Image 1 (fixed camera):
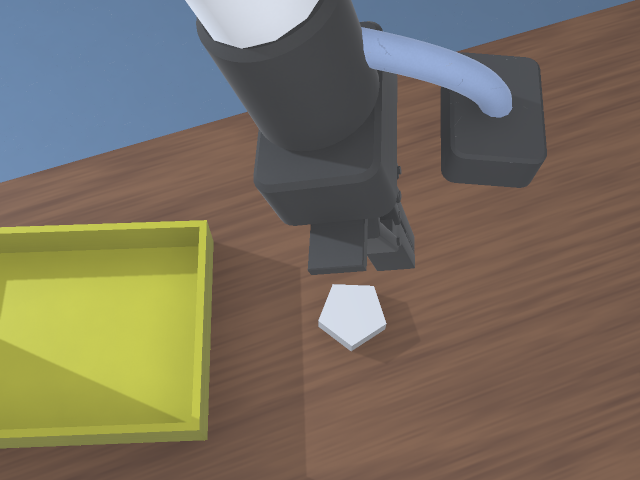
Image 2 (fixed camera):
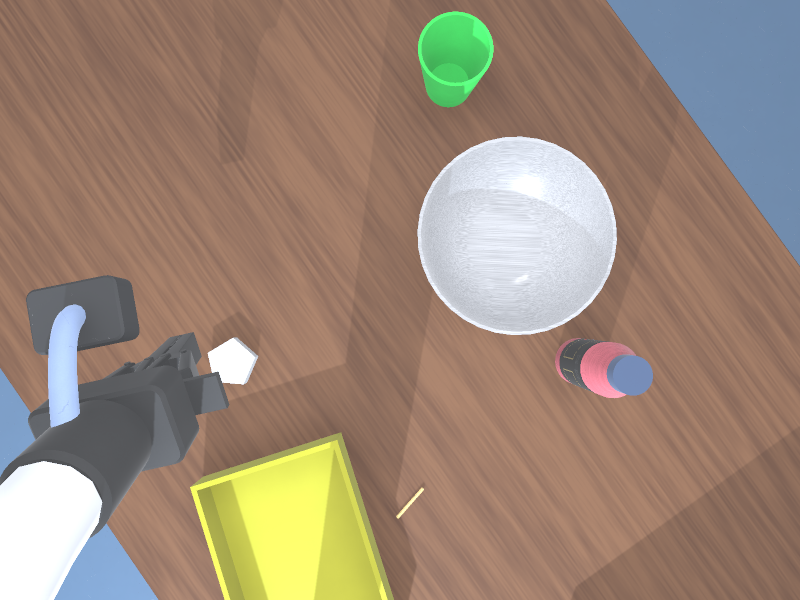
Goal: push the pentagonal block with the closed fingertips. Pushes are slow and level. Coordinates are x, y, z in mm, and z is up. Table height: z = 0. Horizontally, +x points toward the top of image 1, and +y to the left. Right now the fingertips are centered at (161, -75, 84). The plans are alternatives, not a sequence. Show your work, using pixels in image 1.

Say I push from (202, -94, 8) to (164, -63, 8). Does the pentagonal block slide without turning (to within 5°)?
Center of mass: (352, 314)
Path: (407, 246) to (367, 295)
The line of the push goes through the center of mass.
That leaves almost no lever to turn it.
Answer: Yes

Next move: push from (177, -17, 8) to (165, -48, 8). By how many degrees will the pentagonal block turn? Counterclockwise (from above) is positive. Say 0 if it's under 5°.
Center of mass: (352, 314)
Path: (301, 278) to (344, 293)
Looking along the push, its line passes 12 mm left of the center of mass.
Pushing on the left turns it clockwise.
Answer: -22

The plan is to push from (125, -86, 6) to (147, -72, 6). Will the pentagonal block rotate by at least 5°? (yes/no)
Center of mass: (352, 314)
Path: (403, 351) to (379, 320)
Looking along the push, its line passes 14 mm right of the center of mass.
Pushing on the right turns it counterclockwise.
Answer: yes
